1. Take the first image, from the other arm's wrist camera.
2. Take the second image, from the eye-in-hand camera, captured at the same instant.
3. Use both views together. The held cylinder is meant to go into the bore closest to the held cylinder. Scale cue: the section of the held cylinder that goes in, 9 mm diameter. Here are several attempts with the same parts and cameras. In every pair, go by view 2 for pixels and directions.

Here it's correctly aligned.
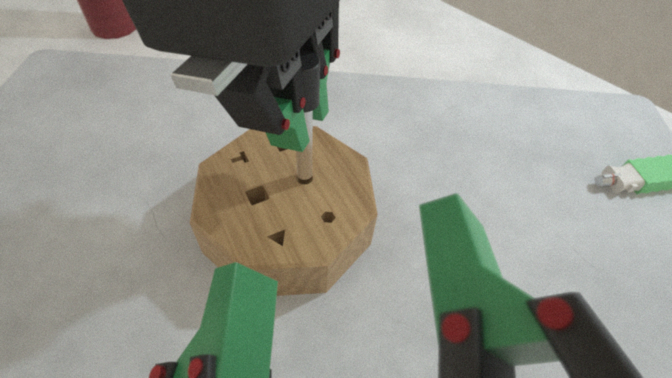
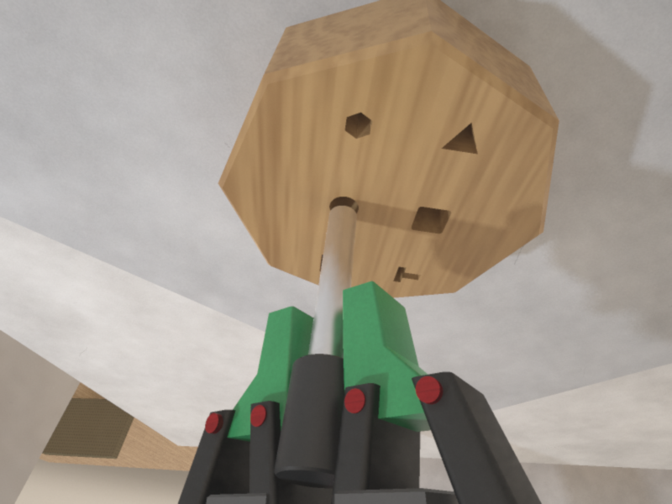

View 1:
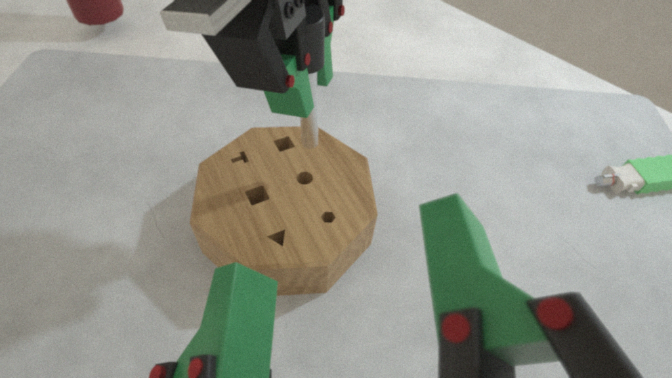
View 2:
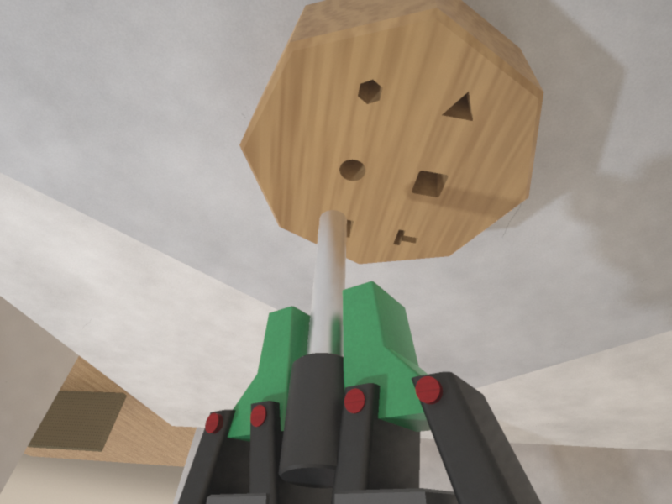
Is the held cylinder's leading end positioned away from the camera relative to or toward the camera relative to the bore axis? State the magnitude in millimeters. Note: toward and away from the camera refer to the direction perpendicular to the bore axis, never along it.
Away, 1.7 mm

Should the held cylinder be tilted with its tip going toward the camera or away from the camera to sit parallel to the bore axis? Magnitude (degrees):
Toward, 2.6 degrees

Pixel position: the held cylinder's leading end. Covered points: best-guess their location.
(333, 218)

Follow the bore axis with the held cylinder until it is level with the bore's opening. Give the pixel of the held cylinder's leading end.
(339, 172)

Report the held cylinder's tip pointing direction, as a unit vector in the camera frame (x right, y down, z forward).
[0.03, -0.72, 0.69]
